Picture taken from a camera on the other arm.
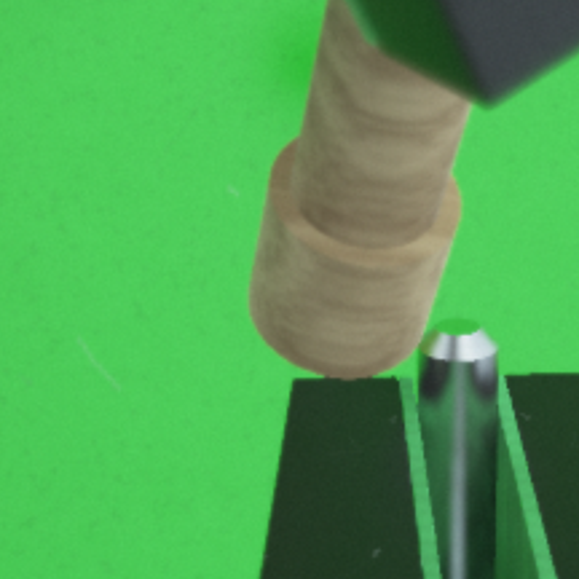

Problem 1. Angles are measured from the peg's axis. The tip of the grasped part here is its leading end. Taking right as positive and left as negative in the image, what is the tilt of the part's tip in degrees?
-11°
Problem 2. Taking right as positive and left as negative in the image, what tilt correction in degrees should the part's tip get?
11°
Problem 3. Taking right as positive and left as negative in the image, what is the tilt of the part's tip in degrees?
-11°
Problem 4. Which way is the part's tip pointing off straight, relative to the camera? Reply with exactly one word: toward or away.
away
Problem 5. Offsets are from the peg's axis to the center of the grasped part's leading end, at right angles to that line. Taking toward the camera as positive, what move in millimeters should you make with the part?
-12.5 mm
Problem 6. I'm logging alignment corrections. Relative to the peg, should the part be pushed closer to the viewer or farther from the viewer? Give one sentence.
It should be pushed farther from the viewer.
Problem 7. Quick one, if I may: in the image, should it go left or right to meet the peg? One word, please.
right
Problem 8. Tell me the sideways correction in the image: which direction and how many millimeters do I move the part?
Right, 7.2 mm
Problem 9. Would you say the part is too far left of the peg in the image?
Yes
